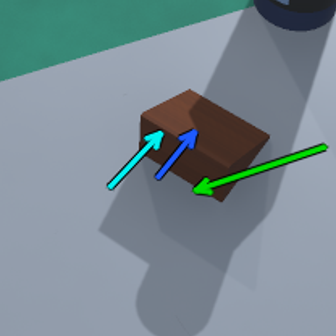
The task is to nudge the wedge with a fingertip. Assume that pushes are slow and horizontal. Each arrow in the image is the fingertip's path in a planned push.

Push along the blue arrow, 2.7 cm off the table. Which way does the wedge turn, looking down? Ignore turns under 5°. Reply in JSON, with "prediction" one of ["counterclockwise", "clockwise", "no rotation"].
{"prediction": "no rotation"}

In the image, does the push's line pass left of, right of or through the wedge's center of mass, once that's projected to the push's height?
Through it

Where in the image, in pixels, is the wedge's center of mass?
(199, 141)

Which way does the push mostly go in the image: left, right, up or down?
up

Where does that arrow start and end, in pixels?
From (158, 177) to (194, 132)
